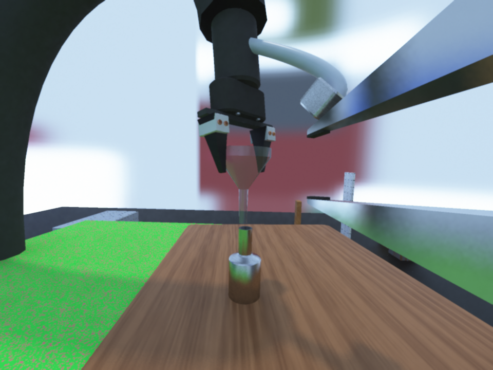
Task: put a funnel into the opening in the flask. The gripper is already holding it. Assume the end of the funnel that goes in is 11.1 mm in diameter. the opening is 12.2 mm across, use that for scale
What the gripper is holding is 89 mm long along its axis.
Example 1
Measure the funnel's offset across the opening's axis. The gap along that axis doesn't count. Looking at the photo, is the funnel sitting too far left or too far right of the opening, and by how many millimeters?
Too far left, 3.2 mm
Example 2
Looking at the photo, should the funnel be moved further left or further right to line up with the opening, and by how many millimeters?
Further right, 3.2 mm
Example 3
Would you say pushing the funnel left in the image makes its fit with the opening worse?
Yes
